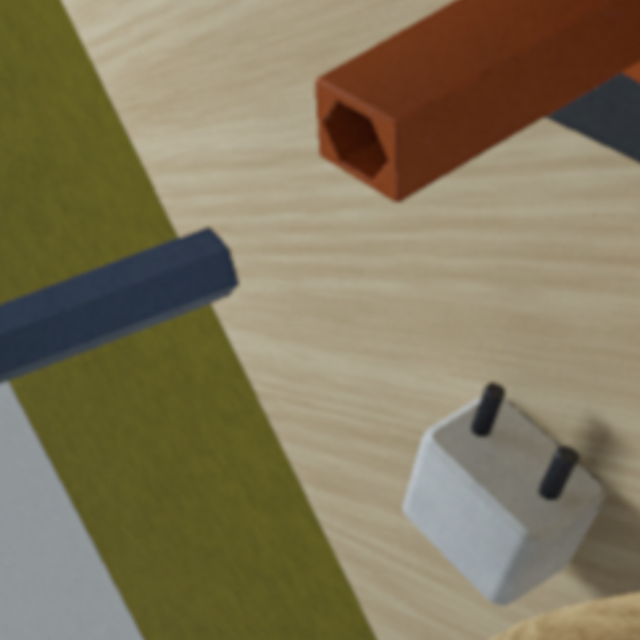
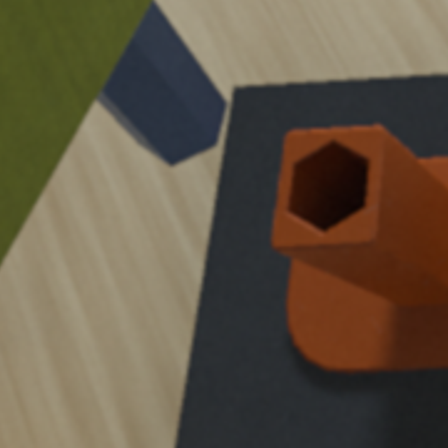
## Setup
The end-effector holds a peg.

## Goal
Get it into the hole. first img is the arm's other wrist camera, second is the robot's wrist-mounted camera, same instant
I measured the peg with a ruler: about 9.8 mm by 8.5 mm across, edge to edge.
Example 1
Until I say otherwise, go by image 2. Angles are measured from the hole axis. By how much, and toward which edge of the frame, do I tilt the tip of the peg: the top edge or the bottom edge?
7.3° toward the top edge
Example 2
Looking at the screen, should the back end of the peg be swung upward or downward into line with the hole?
downward
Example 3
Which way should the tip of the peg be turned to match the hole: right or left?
Right
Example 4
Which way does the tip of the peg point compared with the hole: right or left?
Left
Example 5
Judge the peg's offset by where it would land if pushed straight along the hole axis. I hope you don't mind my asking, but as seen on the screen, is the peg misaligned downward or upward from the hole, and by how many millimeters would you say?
Upward, 2.8 mm
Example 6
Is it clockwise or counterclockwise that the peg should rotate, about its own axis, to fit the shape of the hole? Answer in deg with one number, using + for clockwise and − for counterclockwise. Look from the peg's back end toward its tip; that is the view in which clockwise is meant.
-2.4
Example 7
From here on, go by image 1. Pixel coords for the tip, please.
(219, 261)
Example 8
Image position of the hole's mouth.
(354, 141)
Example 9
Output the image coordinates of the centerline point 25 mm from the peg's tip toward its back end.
(40, 329)
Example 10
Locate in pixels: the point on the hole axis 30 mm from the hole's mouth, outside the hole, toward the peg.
(151, 258)
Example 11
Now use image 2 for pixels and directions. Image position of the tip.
(184, 123)
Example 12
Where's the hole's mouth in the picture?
(328, 186)
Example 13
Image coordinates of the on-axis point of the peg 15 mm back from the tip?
(135, 64)
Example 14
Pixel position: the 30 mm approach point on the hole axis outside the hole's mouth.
(227, 120)
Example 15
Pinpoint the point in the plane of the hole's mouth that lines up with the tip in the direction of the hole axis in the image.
(251, 164)
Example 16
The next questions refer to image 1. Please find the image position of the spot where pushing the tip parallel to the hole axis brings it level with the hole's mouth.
(339, 191)
